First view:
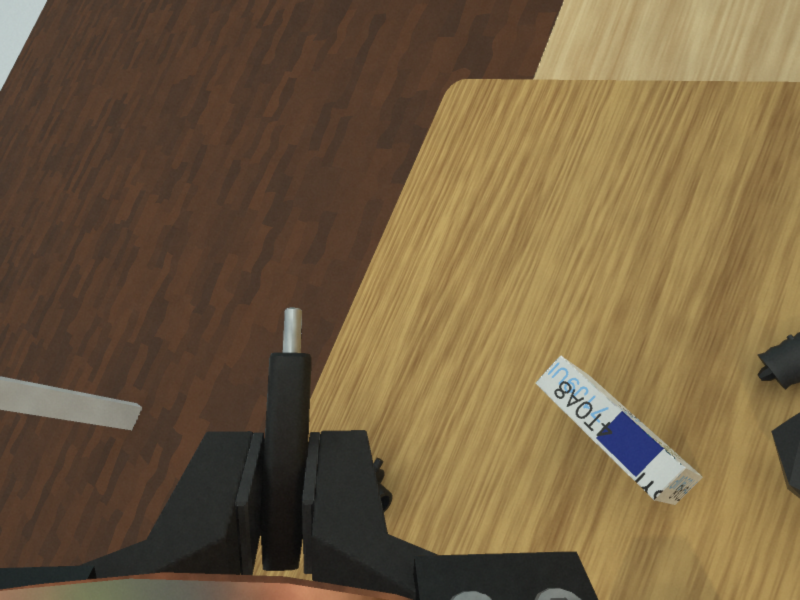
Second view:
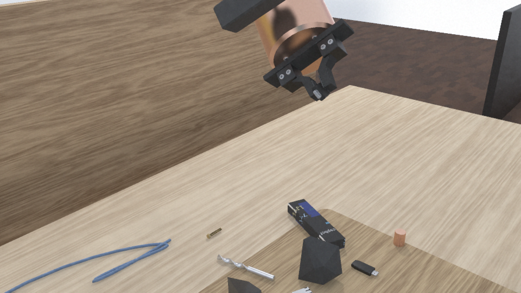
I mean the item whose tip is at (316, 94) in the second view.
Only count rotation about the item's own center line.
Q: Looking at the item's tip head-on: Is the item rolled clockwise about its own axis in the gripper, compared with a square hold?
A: No
